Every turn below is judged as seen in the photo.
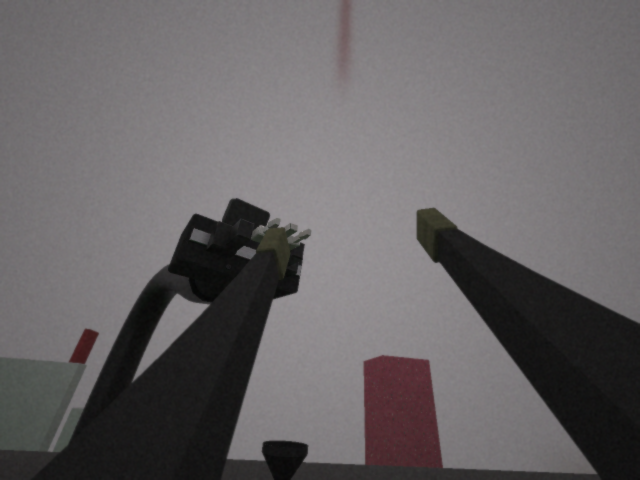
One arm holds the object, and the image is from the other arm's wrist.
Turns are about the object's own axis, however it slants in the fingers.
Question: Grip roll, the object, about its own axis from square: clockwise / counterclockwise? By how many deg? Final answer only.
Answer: 4° counterclockwise
